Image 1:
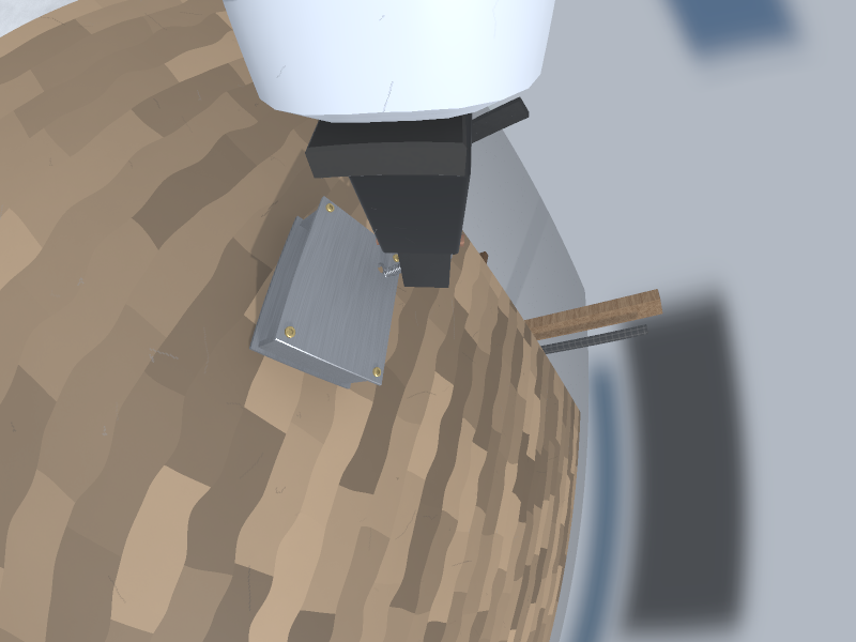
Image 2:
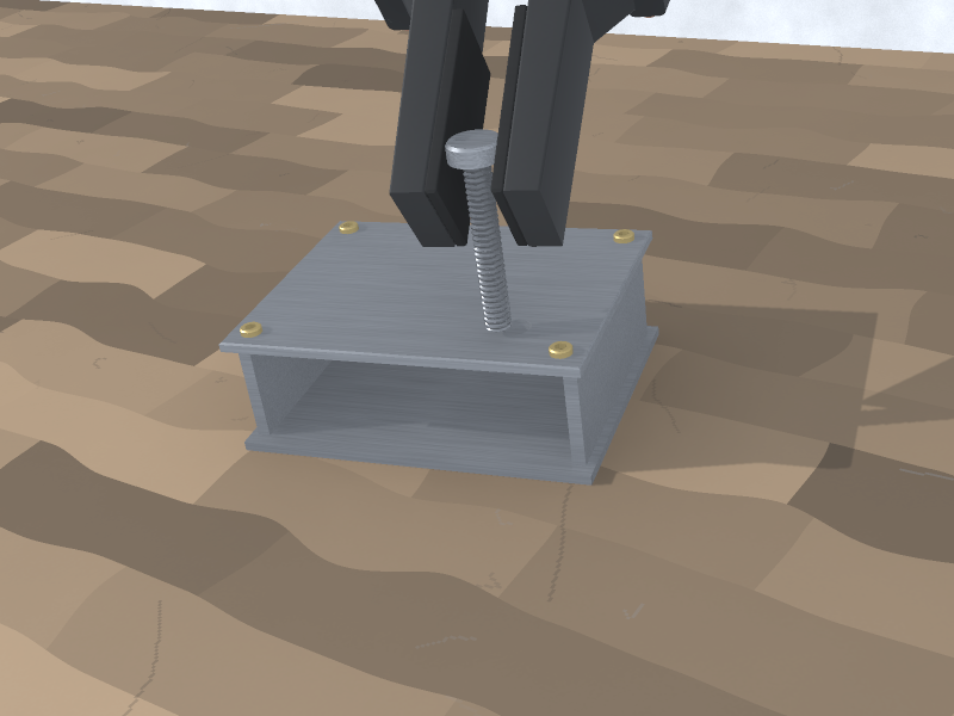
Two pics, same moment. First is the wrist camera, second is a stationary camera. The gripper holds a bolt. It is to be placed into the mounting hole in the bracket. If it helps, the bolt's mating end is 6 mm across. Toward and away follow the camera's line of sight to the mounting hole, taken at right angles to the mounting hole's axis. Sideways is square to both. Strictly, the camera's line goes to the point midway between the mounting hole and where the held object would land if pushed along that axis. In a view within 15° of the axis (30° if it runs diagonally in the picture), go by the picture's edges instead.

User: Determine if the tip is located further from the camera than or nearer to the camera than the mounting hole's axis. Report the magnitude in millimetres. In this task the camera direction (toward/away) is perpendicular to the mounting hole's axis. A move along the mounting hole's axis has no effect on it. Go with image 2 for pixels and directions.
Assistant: Nearer, 1.8 mm

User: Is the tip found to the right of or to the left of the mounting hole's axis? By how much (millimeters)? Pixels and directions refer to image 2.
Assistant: Left, 3.7 mm

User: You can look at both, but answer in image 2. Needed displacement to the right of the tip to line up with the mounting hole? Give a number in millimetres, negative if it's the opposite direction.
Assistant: 3.7

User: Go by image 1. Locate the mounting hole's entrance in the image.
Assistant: [381, 267]

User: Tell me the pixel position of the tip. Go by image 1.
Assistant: [386, 273]

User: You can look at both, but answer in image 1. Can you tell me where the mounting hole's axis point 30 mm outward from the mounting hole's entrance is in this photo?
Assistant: [422, 250]

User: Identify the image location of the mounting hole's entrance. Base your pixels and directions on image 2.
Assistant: [516, 326]

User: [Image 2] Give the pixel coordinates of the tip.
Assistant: [498, 325]

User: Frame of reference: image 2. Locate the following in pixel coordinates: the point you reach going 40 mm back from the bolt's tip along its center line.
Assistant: [474, 148]

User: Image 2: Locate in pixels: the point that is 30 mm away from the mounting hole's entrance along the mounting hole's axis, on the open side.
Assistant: [499, 197]

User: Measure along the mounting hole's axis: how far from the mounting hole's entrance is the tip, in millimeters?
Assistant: 1.8 mm

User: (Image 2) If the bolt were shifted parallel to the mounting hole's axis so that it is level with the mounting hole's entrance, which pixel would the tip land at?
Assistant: [499, 333]

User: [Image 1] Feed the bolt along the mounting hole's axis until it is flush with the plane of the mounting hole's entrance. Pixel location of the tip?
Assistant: [384, 274]
